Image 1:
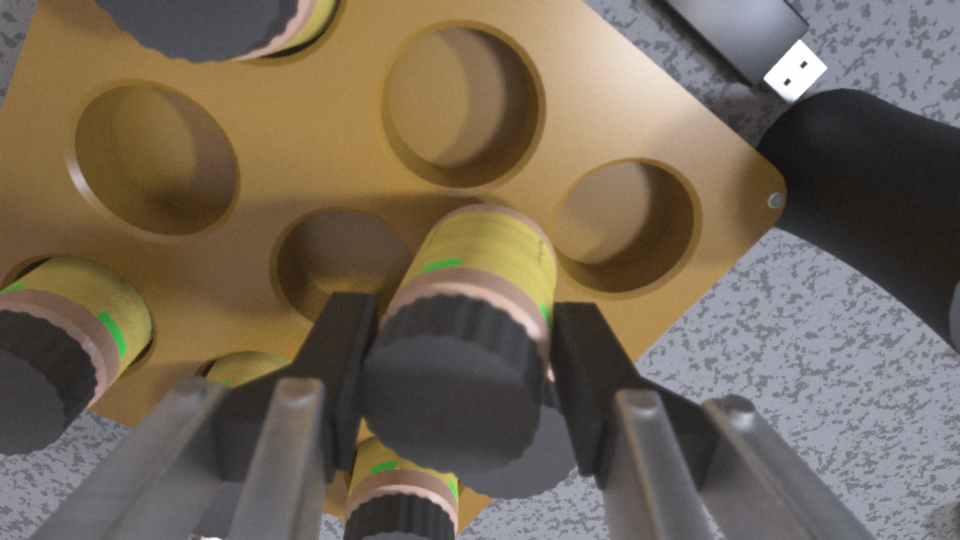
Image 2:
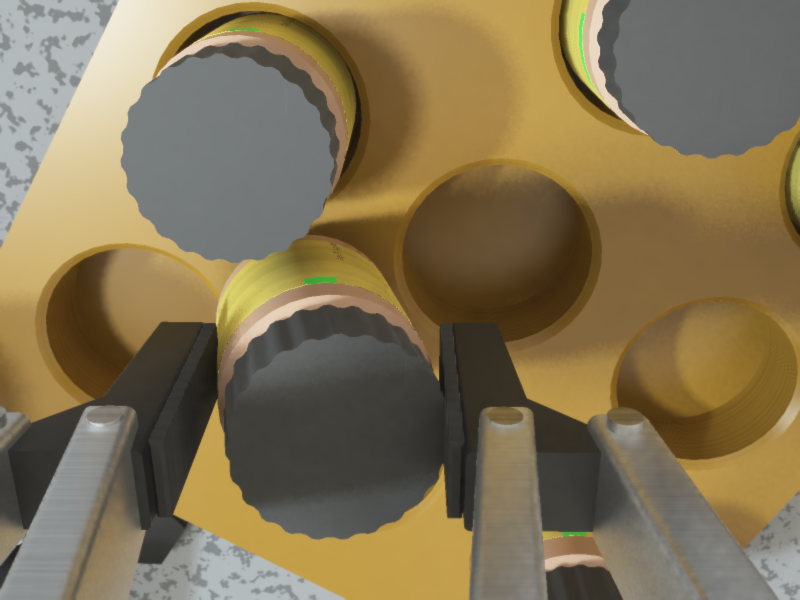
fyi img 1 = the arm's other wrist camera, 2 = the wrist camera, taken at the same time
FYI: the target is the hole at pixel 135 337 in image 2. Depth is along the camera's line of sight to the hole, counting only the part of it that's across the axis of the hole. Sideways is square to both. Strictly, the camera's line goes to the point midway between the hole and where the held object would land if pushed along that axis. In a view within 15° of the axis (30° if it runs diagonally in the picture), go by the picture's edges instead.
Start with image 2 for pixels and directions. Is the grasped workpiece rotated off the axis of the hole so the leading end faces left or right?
Left

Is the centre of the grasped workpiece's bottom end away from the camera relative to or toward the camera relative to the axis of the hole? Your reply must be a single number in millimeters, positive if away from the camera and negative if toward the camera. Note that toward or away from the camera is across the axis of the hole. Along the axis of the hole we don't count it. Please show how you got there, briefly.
Image 2: leading end at (305, 316), hole at (135, 337)
Image 1: leading end at (489, 262), hole at (624, 233)
Let g be the gap along the axis, d the offset away from image 2's camera, and s the offset to the right in image 2
s ≈ 27.9 mm
In image 2 it looks -19.2 mm out along the axis: 0.5 g + 0.86 d - 0.13 s = -19.2
In image 1 it looks -12.9 mm out along the axis: 0.48 g - 0.32 d - 0.81 s = -12.9
Solving: g = 5.9 mm, d = -21.5 mm
So: -21.5

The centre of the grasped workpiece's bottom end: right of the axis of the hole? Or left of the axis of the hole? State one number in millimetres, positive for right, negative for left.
+27.9

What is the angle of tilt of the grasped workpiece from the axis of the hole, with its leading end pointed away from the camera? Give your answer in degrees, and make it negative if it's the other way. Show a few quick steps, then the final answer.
Leading end at (305, 316)
50 mm back along its center line: (340, 437)
If it were straight, that would be at (268, 463)
The difference has a component of 47.5 px toward the camera
At about 6.24 px/mm, that's 47.5 / 6.24 = 7.6 mm
Its rear end leans asin(7.6 / 50) = 9° that way, so its leading end points away from the camera
So: +9
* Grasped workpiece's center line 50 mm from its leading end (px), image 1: (446, 406)
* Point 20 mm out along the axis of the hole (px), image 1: (650, 268)
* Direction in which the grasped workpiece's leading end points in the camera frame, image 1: [0.17, -0.49, 0.85]
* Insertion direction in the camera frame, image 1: [-0.03, -0.44, 0.90]
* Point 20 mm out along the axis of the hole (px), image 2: (105, 385)
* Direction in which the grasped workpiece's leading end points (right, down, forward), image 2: [-0.19, -0.32, 0.93]
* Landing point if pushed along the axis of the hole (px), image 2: (308, 304)
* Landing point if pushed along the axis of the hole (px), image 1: (488, 252)
